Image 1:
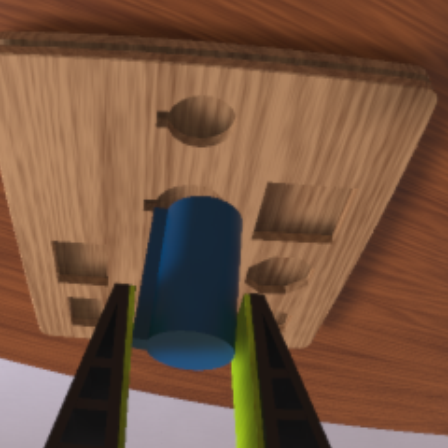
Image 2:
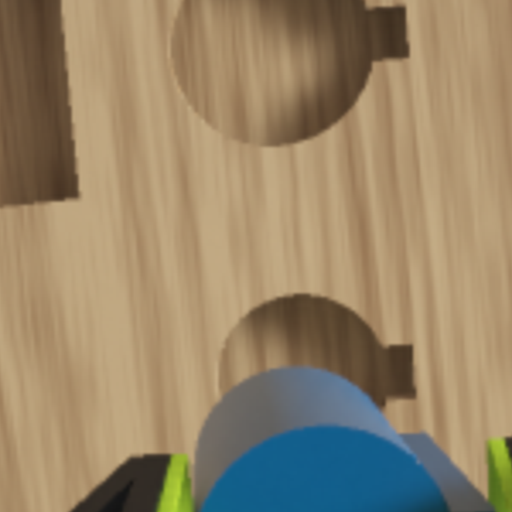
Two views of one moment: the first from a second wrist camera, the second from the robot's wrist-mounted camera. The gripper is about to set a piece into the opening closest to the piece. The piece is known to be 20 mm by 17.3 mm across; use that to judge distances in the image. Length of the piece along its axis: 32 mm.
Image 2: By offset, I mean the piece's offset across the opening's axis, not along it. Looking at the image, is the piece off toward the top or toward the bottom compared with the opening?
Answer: It's off toward the bottom of the image.
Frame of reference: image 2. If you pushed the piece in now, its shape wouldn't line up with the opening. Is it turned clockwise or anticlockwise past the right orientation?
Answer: It's turned clockwise past it.
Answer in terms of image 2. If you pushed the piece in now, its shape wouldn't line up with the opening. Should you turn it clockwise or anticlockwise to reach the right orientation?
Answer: Turn it anticlockwise.
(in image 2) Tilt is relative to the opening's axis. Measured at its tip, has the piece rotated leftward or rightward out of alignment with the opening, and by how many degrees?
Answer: Leftward, 5°
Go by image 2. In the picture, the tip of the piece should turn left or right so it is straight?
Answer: right
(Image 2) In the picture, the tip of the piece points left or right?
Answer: left
